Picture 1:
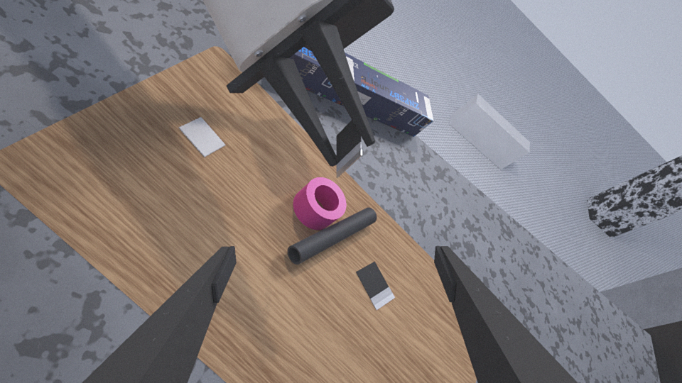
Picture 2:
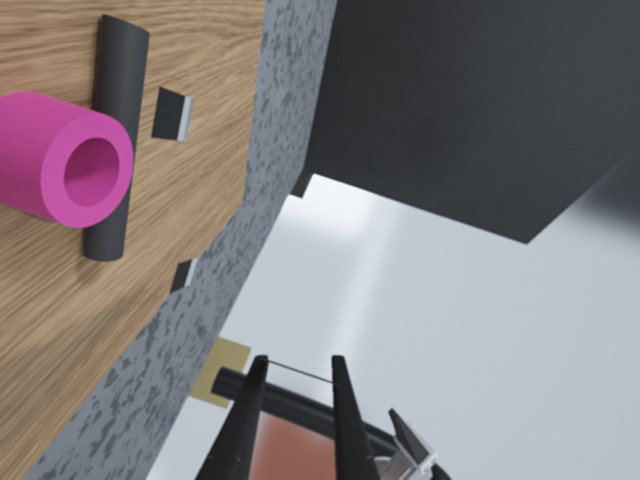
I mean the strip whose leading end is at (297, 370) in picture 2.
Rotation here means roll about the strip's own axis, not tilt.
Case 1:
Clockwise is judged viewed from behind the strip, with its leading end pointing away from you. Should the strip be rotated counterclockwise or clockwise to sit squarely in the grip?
counterclockwise
